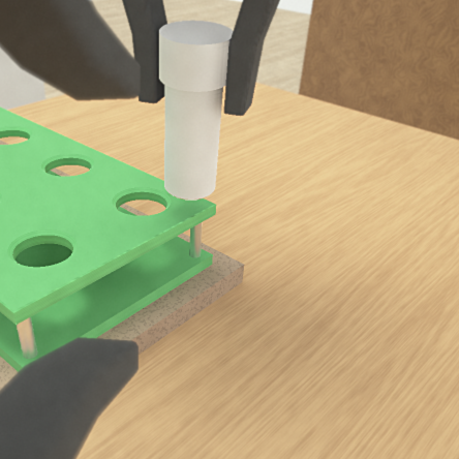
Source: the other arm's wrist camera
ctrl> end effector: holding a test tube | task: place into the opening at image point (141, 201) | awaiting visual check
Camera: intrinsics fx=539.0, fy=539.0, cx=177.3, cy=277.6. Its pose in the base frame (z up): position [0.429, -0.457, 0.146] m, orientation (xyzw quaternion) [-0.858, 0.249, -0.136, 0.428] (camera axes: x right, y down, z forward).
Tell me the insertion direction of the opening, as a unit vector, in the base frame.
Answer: [0.00, 0.00, -1.00]
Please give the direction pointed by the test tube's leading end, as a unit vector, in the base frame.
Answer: [0.05, 0.08, -1.00]
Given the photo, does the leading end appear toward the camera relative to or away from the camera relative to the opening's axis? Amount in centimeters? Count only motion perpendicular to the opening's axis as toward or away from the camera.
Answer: toward, 0.88 cm
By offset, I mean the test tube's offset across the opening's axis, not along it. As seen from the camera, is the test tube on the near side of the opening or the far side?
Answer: near
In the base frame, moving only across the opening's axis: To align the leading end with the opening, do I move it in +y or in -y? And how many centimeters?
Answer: +y, 1.75 cm
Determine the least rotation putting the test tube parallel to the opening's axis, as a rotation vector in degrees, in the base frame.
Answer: [-4, 3, 0]
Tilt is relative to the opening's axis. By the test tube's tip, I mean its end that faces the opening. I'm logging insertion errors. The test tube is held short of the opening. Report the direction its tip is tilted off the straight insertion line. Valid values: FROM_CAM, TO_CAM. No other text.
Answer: FROM_CAM
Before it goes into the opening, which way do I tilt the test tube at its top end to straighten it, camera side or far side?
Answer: Far side
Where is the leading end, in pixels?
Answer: [189, 187]
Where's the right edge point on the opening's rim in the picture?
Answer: [167, 201]
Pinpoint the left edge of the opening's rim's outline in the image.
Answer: [115, 200]
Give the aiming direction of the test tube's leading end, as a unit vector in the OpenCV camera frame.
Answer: [-0.02, 0.75, 0.67]
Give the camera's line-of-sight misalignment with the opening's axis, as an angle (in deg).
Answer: 61°
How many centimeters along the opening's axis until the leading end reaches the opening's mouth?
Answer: 1.09 cm
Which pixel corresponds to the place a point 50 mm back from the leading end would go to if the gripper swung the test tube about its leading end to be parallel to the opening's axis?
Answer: [194, 49]
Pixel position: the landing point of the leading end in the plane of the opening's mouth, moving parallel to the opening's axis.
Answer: [188, 212]
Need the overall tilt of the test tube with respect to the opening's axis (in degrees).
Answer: 5°
